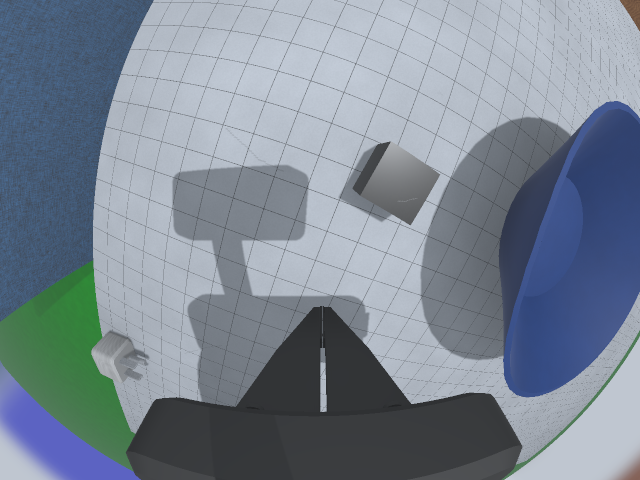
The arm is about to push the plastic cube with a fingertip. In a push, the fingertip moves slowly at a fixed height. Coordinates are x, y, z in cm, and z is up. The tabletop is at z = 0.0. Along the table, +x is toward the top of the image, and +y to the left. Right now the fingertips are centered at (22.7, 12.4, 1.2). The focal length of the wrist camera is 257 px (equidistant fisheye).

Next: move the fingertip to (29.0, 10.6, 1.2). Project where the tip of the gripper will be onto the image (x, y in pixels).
(367, 180)

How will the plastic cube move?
It slides, and turns clockwise by about 20° (seen from above).

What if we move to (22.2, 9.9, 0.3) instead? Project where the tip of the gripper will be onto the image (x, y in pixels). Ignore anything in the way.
(368, 309)

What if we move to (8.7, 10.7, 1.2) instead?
(342, 442)

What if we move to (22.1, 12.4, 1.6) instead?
(322, 324)
